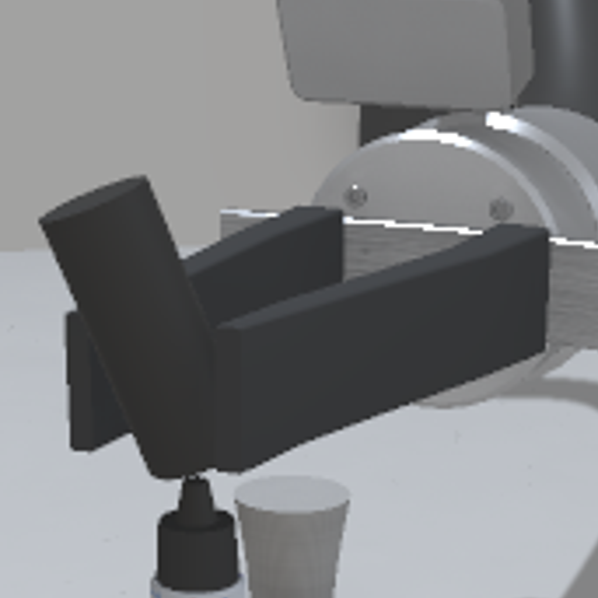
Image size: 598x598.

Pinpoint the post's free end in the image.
(195, 480)
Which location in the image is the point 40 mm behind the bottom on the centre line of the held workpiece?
(100, 215)
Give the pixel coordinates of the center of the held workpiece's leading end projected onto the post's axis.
(195, 457)
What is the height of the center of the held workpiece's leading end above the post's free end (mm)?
3.7 mm
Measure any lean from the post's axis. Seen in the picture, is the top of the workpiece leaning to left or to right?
left
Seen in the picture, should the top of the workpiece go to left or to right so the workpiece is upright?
right
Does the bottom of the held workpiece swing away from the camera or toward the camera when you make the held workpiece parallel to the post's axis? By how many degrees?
toward, 4°
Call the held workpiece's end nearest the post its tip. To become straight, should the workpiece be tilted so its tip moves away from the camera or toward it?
It should be tilted so its tip moves toward the camera.
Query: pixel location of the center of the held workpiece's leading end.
(200, 454)
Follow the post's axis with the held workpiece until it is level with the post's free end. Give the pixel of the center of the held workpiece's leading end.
(201, 477)
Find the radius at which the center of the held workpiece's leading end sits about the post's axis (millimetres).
1.8 mm
